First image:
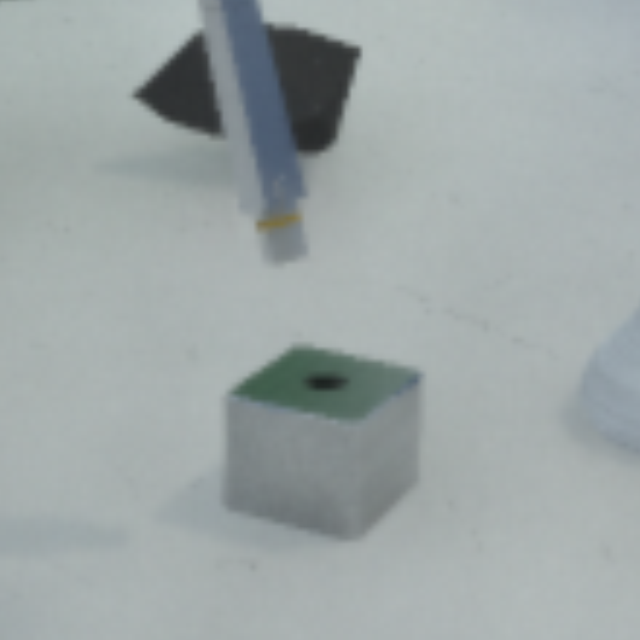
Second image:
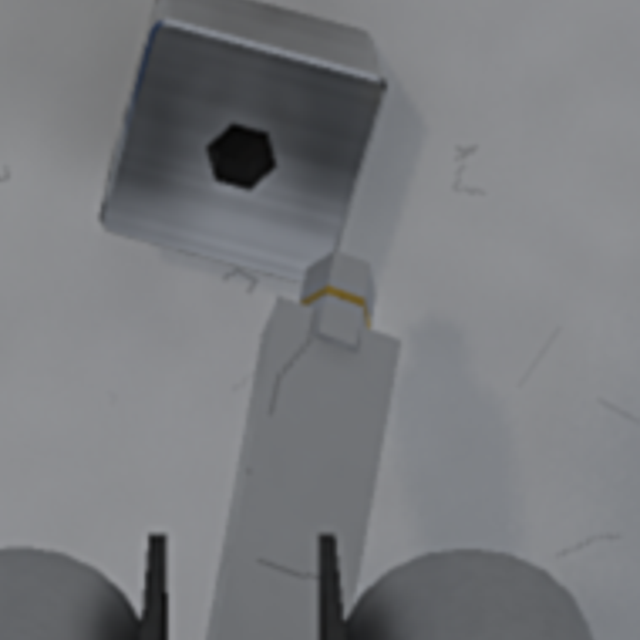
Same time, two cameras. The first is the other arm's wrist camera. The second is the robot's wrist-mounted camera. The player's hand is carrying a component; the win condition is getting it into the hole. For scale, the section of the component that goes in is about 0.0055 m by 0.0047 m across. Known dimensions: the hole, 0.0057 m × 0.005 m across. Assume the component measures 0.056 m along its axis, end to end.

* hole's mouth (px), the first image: x=325, y=382
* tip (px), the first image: x=287, y=260
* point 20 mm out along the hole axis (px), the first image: x=328, y=231
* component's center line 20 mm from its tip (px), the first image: x=250, y=97
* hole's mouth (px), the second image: x=241, y=156
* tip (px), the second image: x=341, y=278
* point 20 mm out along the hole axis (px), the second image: x=243, y=240
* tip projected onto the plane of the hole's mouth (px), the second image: x=328, y=197
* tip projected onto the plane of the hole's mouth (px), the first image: x=285, y=401
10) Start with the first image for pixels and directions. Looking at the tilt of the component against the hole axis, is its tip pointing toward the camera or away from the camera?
toward
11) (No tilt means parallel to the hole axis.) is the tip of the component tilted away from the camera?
no
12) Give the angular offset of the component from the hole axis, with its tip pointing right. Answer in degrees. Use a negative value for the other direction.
13
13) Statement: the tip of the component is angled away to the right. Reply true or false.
true
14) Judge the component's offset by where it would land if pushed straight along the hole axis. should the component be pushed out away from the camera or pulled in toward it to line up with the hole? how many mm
pushed out away from the camera, 6.4 mm
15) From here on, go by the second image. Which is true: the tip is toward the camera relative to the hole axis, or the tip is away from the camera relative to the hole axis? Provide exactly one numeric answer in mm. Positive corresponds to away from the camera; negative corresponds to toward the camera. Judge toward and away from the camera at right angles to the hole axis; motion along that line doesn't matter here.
4.2
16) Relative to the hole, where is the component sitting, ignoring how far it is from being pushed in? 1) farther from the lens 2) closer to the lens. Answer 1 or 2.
1
